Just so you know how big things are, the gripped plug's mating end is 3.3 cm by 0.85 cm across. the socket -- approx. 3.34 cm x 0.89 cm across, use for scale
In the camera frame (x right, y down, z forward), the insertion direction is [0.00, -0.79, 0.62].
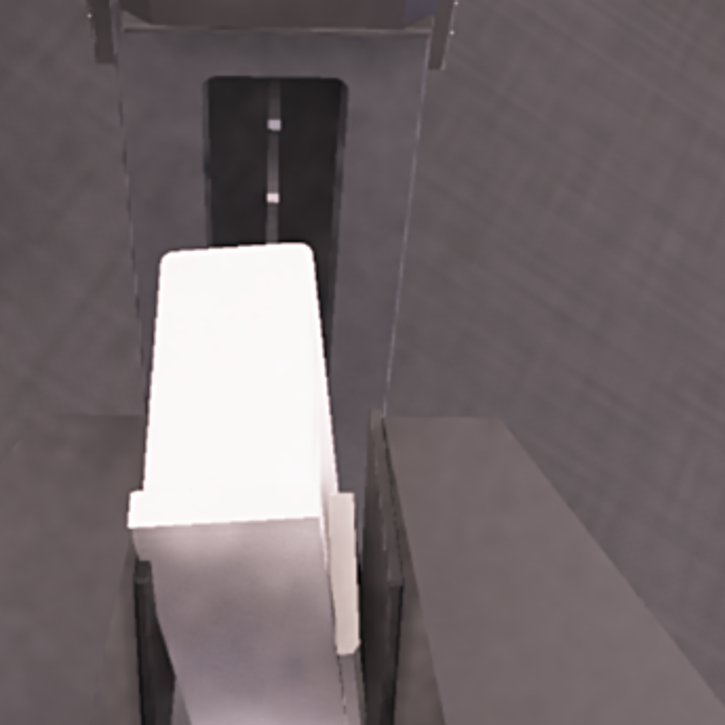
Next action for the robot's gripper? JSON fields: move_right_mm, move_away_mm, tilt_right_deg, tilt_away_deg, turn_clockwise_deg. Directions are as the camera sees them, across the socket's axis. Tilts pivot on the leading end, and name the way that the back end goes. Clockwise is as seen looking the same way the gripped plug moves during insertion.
{"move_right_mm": 0.3, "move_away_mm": -2.3, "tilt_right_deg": 0, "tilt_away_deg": 0, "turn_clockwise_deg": 7}
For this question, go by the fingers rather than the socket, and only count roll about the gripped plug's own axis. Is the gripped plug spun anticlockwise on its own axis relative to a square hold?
Yes
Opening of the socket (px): (271, 278)
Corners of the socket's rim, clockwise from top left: (200, 75), (349, 77), (325, 433), (211, 431)
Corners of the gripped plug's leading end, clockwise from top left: (159, 250), (310, 239), (346, 568), (232, 574)
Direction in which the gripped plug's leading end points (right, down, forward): [0.00, -0.79, 0.62]
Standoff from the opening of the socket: 1.18 cm
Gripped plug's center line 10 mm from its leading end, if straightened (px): (264, 558)
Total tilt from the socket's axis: 0 degrees
